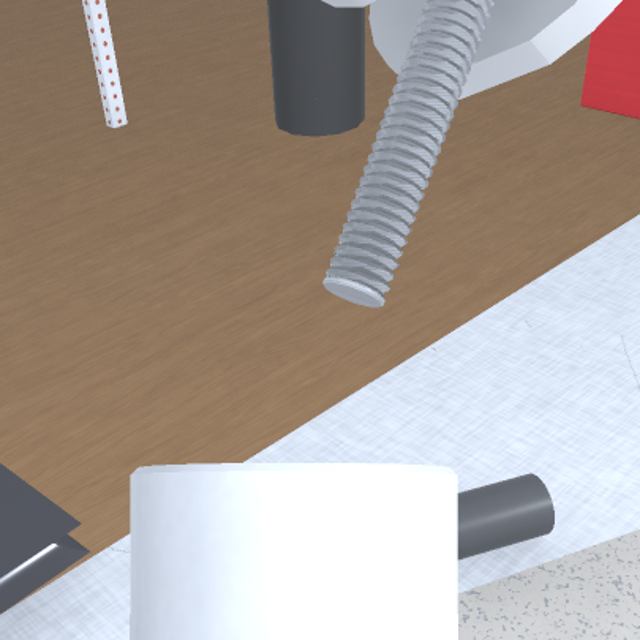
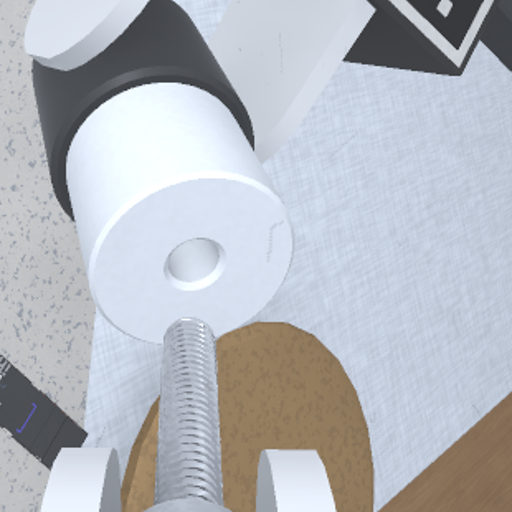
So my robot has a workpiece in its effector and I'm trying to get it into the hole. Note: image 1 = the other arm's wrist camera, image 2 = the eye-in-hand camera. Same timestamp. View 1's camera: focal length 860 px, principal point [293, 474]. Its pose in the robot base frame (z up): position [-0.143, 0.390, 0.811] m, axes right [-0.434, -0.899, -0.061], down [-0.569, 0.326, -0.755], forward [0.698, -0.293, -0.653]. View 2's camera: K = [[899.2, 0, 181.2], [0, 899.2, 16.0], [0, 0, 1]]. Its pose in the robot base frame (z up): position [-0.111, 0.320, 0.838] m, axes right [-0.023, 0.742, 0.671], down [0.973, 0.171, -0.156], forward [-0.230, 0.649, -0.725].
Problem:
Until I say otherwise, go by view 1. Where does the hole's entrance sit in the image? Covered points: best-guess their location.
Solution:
[293, 468]
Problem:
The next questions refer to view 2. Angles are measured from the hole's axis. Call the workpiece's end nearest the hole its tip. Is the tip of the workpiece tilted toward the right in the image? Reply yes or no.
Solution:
yes
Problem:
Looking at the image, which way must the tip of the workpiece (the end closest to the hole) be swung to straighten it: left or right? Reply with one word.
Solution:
left
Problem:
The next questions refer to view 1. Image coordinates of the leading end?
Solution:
[352, 295]
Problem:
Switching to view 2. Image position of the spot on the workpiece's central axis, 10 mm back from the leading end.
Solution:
[189, 422]
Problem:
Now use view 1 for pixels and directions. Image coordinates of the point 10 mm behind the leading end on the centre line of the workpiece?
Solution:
[410, 137]
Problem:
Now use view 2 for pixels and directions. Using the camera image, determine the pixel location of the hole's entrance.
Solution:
[195, 264]
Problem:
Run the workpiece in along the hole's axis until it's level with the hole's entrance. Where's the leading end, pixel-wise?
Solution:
[160, 253]
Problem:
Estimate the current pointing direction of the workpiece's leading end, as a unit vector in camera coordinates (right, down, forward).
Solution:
[0.01, -0.17, 0.99]
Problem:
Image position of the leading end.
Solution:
[189, 340]
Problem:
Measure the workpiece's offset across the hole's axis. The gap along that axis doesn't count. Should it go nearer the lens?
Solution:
No
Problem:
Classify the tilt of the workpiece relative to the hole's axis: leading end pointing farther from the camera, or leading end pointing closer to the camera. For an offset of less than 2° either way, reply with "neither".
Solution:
Farther
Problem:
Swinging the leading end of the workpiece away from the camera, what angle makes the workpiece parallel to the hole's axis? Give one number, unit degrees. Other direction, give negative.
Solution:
-18
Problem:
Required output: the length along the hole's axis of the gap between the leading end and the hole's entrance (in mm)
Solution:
10
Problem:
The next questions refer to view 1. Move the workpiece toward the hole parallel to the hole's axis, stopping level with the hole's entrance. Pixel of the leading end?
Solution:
[352, 469]
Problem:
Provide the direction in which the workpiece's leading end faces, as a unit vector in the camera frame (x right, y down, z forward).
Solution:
[-0.34, 0.94, -0.01]
